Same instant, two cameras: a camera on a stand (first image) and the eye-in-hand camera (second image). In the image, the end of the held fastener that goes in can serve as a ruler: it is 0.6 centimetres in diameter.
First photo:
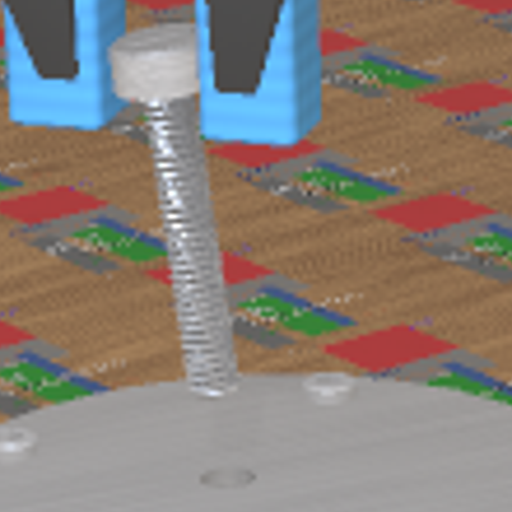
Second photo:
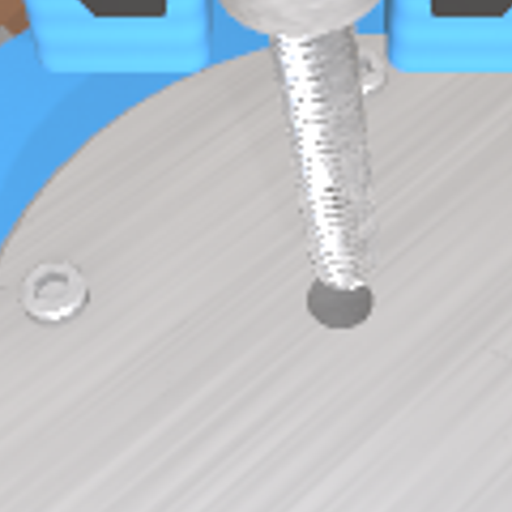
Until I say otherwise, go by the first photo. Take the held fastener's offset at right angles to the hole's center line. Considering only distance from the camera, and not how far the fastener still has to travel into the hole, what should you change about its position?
Move it farther from the camera
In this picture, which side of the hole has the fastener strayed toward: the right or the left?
It has strayed toward the left.
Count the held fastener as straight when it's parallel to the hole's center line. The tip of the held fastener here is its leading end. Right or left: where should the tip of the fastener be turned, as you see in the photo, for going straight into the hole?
left
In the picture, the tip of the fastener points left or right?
right
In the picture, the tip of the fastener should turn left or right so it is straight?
left
